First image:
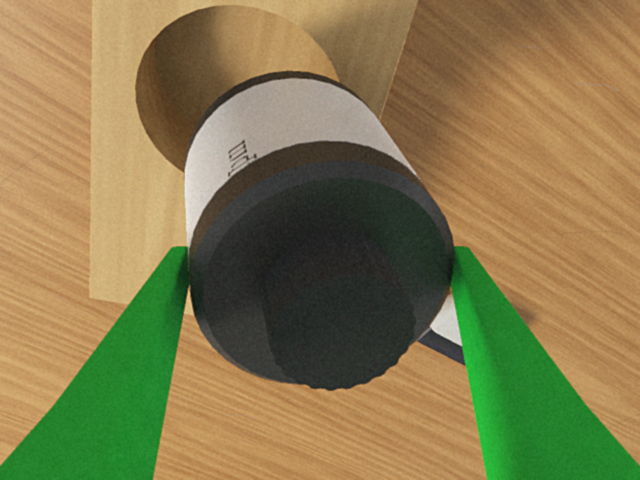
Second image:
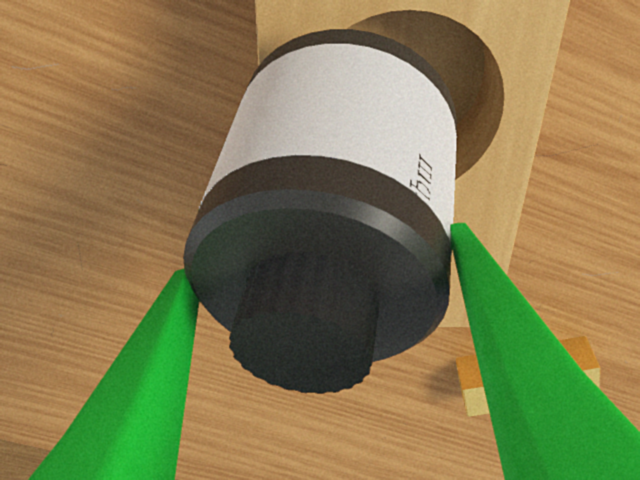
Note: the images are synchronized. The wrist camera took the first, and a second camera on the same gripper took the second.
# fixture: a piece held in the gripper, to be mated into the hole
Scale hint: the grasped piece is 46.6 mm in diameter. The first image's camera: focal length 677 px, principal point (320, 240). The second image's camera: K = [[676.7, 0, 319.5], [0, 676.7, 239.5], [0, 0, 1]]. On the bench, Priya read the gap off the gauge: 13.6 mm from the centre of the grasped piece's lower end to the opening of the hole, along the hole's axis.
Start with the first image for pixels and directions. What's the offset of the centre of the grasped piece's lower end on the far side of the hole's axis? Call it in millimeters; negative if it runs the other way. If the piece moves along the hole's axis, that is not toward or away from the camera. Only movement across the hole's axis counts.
5
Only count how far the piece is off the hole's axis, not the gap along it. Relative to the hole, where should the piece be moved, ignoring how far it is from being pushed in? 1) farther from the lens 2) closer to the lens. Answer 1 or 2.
2
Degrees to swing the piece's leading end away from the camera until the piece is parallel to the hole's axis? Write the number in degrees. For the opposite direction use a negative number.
-10
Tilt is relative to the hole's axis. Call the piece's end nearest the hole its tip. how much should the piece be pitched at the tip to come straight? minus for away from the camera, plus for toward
+10°
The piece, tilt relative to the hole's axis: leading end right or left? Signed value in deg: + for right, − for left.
-10
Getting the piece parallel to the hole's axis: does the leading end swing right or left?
right
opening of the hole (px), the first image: (239, 107)
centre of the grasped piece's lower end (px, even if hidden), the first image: (286, 166)
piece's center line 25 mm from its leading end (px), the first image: (304, 219)
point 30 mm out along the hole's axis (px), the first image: (223, 177)
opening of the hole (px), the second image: (400, 112)
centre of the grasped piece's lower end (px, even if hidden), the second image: (349, 119)
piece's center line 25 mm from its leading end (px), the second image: (333, 197)
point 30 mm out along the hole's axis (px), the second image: (416, 178)
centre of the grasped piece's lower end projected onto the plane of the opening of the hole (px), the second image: (346, 93)
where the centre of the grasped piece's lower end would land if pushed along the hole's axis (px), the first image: (289, 136)
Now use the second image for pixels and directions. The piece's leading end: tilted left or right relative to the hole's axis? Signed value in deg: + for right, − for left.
12
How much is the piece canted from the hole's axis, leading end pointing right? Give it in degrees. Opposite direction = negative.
12
